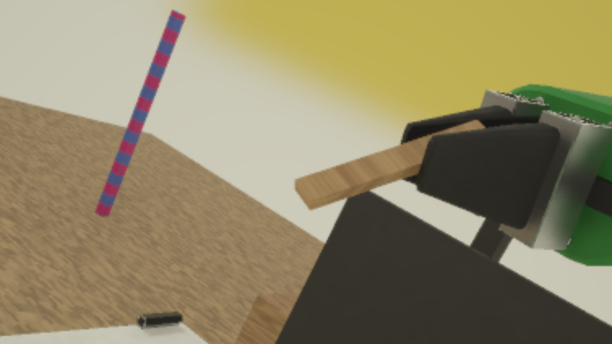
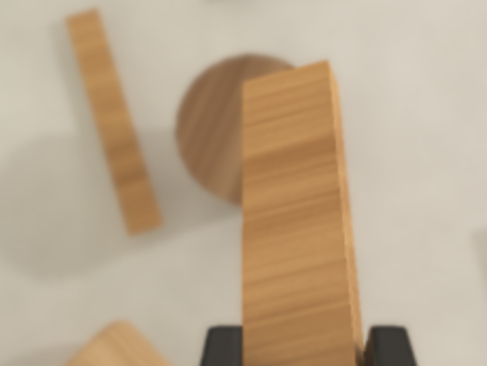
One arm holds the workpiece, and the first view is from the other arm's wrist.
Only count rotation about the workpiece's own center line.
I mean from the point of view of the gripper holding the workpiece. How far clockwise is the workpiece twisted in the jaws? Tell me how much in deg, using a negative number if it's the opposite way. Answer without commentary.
-19
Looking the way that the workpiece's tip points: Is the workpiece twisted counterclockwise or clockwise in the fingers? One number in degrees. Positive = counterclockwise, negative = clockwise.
19
